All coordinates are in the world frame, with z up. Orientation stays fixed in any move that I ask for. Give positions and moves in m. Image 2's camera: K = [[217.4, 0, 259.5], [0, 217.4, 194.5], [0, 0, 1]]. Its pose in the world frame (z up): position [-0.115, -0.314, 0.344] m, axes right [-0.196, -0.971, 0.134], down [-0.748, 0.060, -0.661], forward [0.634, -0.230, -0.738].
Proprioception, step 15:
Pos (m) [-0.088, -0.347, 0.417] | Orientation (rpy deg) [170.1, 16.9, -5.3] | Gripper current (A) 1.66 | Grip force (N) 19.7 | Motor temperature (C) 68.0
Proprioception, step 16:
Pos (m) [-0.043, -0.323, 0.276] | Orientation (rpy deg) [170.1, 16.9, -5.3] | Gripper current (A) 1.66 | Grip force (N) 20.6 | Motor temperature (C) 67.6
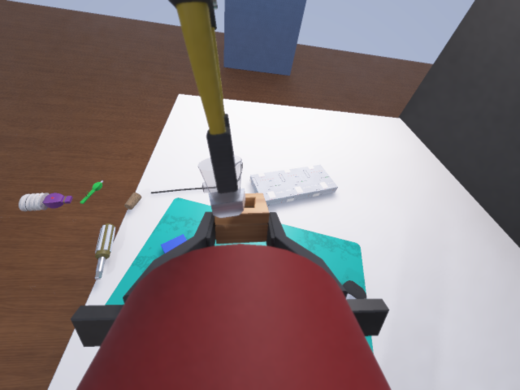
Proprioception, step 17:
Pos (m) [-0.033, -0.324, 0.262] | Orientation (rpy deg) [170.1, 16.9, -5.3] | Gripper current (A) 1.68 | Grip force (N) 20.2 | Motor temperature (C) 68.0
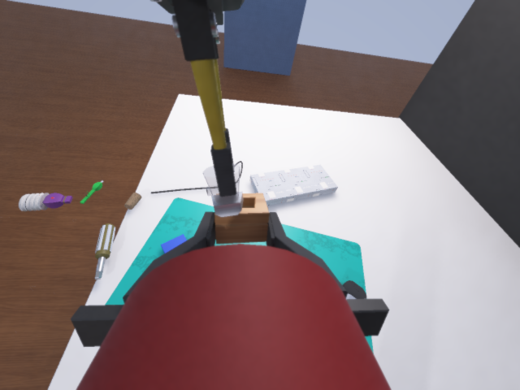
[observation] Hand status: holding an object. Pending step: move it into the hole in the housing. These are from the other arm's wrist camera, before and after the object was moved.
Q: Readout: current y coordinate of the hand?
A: -0.324 m

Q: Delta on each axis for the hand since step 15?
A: [0.055, 0.023, -0.155]

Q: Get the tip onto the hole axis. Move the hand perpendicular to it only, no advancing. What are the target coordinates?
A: [-0.022, -0.333, 0.258]
